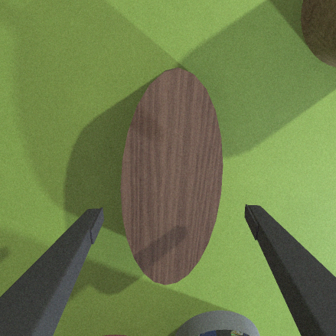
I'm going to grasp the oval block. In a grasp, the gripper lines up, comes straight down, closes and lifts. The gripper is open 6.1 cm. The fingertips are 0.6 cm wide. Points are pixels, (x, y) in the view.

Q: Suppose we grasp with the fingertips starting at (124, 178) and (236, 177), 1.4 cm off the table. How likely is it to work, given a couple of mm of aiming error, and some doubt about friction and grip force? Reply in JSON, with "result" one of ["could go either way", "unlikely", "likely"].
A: {"result": "could go either way"}
